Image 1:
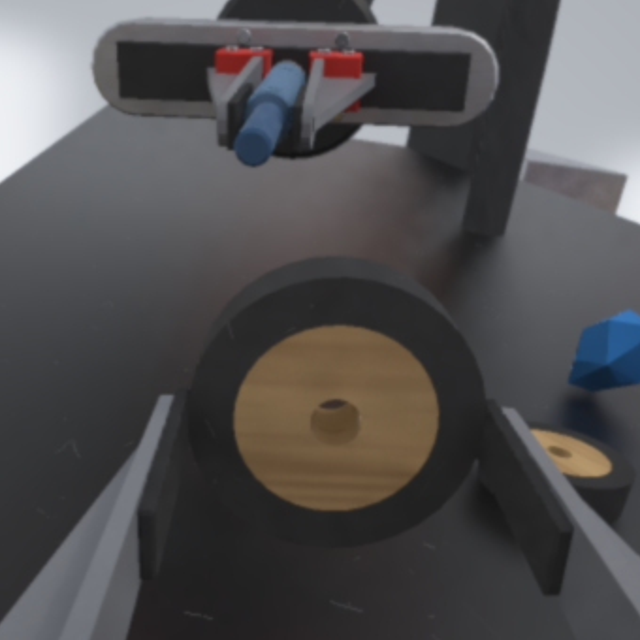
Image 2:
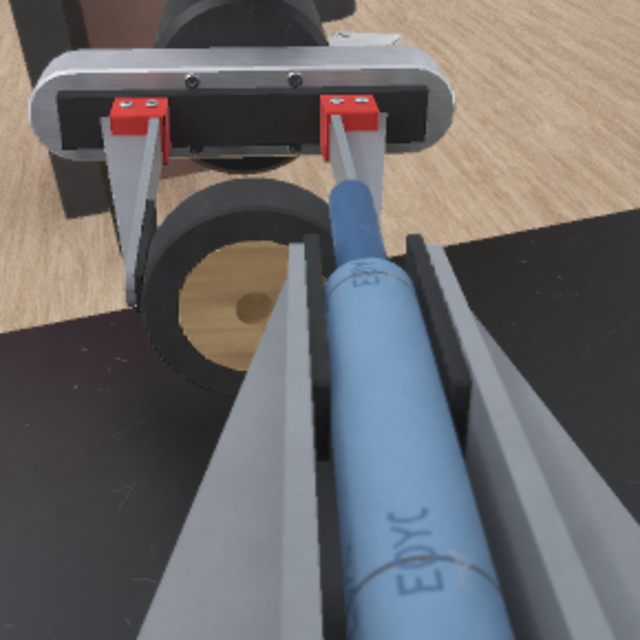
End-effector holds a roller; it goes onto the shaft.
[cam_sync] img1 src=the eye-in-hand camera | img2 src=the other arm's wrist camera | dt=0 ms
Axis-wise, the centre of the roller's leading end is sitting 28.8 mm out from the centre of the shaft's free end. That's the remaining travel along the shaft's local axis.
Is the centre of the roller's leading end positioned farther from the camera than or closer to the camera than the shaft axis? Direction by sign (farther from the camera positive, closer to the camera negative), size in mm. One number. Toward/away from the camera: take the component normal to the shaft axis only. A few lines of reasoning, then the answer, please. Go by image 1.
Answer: Image 1: leading end at [330, 388], shaft at [252, 148]
Image 2: leading end at [255, 309], shaft at [350, 198]
Let g be the gap along the axis, d the offset away from image 1's camera, and s the offset to the right in image 1
s ≈ 21.9 mm
In image 1 it looks 29.6 mm out along the axis: 0.2 g + 0.92 d - 0.34 s = 29.6
In image 2 it looks -19.7 mm out along the axis: 0.36 g - 0.93 d + 0.07 s = -19.7
Solving: g = 28.8 mm, d = 34.0 mm
So: +34.0
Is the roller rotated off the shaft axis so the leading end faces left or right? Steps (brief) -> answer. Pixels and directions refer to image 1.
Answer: Leading end at [330, 388]
10 mm back along its center line: [334, 411]
If it were straight, that would be at [330, 415]
The difference has a component of 2.9 px right
At about 5.9 px/mm, that's 2.9 / 5.9 = 0.5 mm
Its rear end leans asin(0.5 / 10) = 3° that way, so its leading end points left
So: left
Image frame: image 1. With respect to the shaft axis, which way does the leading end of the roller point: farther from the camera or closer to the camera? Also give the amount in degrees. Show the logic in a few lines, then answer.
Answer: Leading end at [330, 388]
10 mm back along its center line: [334, 411]
If it were straight, that would be at [330, 415]
The difference has a component of 4.4 px closer to the camera
At about 5.2 px/mm, that's 4.4 / 5.2 = 0.8 mm
Its rear end leans asin(0.8 / 10) = 5° that way, so its leading end points farther from the camera
So: 5° farther
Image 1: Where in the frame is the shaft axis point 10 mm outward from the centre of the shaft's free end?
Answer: [247, 158]
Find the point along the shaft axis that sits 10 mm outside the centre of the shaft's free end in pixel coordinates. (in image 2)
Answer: [346, 179]
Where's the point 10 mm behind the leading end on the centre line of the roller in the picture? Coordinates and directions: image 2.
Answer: [253, 285]
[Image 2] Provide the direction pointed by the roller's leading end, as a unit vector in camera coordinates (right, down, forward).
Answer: [0.06, 0.47, -0.88]
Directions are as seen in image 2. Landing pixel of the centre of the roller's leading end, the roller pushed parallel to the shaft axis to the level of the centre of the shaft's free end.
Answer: [250, 380]
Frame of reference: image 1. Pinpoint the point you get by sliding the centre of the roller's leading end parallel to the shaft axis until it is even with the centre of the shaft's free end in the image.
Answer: [331, 327]
